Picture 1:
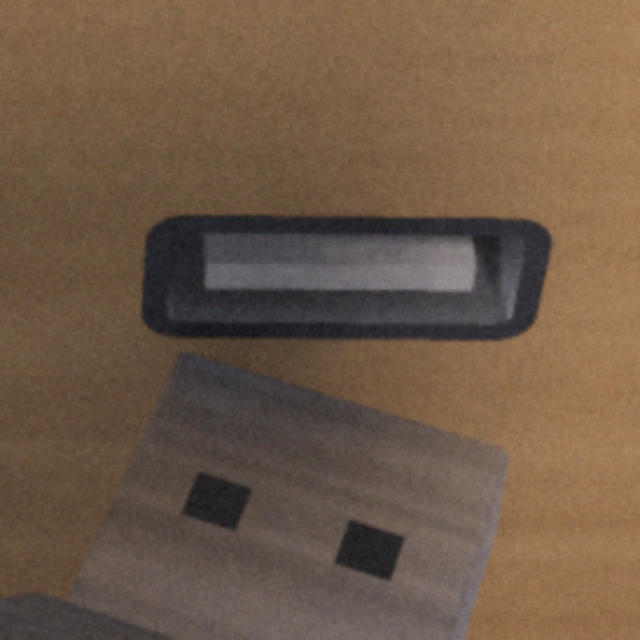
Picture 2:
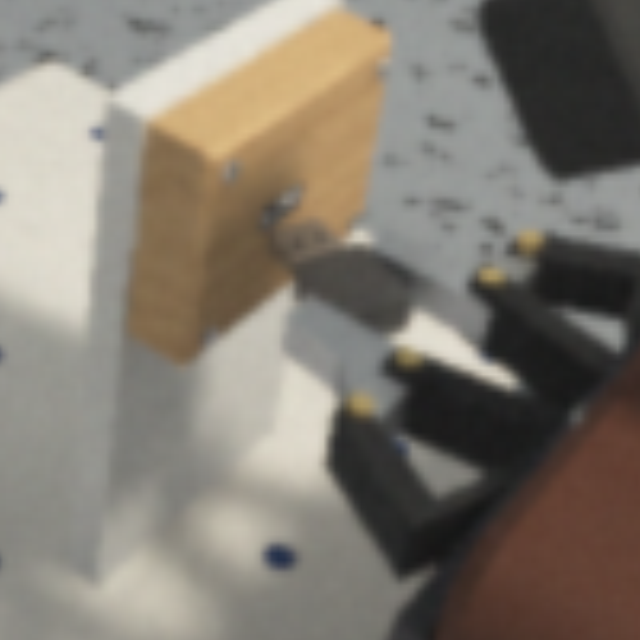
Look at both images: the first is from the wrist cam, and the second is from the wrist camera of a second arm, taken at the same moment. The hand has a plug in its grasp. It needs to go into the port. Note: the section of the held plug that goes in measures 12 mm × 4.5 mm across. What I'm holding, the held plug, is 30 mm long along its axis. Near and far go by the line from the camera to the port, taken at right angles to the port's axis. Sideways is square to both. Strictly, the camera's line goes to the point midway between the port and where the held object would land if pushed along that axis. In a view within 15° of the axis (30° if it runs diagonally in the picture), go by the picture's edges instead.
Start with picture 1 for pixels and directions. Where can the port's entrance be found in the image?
(344, 278)

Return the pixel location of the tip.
(338, 435)

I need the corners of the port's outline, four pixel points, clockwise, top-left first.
(171, 231), (528, 235), (510, 324), (165, 321)

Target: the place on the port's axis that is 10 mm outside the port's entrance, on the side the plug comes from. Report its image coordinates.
(370, 527)

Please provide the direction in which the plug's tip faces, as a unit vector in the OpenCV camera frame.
[0.35, -0.56, 0.75]

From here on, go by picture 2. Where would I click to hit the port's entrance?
(281, 207)

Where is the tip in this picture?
(292, 233)

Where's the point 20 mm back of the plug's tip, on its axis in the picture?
(349, 292)

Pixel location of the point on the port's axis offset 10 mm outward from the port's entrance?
(322, 230)

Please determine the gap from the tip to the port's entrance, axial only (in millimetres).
3

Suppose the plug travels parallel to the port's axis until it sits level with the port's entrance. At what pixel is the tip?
(278, 225)

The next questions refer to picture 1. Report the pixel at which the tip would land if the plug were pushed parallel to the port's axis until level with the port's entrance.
(331, 356)

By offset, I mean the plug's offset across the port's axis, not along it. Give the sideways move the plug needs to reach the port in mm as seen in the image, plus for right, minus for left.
+1 mm

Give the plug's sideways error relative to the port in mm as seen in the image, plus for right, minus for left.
-1 mm

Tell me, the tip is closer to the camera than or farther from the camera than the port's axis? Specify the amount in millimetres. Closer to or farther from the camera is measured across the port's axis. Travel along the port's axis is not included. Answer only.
4 mm farther

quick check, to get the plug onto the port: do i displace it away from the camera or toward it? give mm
toward the camera, 4 mm

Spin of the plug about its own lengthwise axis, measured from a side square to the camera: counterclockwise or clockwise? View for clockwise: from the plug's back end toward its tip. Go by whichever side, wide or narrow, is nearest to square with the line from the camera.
counterclockwise

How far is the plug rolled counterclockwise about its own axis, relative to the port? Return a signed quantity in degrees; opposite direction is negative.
+2

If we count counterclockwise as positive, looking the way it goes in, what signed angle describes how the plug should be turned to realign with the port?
-2°

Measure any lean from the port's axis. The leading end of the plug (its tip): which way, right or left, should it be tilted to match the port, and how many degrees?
Left, 21°

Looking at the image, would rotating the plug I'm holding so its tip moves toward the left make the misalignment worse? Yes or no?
No
